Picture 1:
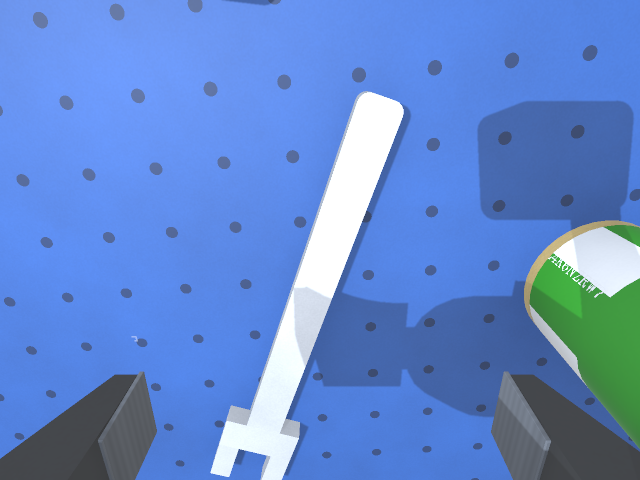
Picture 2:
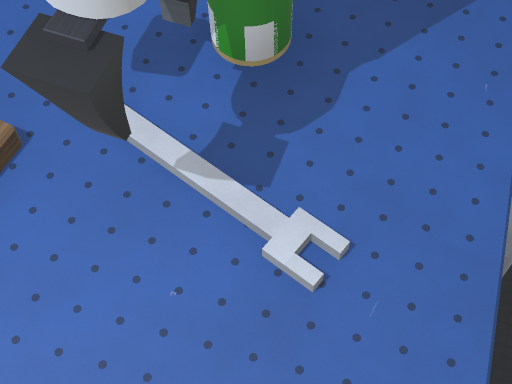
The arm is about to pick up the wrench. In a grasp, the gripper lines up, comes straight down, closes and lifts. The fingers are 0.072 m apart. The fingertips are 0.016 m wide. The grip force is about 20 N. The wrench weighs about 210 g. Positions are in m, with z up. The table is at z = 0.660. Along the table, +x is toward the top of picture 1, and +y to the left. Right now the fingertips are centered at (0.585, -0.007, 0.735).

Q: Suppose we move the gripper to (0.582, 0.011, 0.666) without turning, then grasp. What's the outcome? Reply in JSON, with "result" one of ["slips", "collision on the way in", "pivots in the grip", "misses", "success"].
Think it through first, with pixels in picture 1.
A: Open fingertips: (177, 267) and (371, 267)
Their height above the table: 0.006 m
Way in: clear.
The fingers overlap it by 0.003 m from their tips.
Width at the pads: 0.017 m
Once gripped, the pads press on it head-on.
Weight: about 210 g
Center of mass: (294, 339), 0.036 m horizontally from the middle of where it's gripped
The pads can hold that.
Answer: {"result": "success"}

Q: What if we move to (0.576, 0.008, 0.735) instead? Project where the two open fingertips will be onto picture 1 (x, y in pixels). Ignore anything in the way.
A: (90, 433) and (421, 434)

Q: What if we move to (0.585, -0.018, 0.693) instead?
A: (243, 298) and (480, 298)
